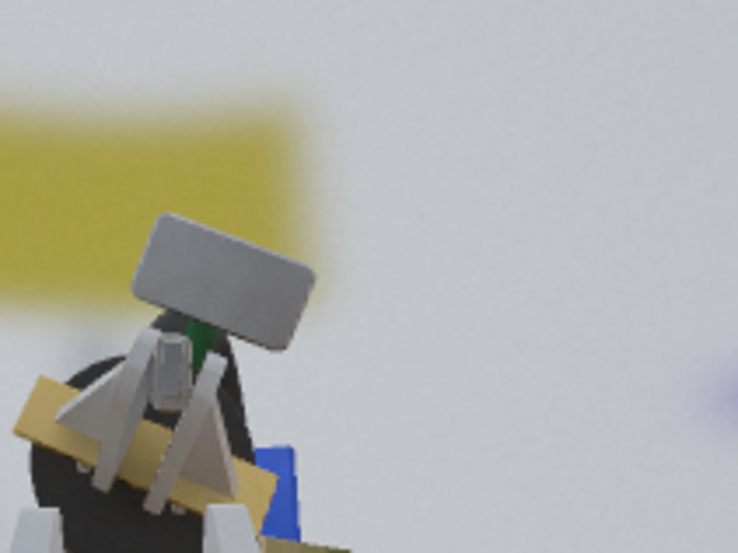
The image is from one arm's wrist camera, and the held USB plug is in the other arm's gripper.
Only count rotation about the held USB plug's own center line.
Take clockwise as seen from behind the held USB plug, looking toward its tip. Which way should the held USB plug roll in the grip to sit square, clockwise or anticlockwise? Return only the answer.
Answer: Anticlockwise
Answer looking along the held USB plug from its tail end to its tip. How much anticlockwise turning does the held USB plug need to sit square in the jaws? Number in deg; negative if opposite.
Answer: 19
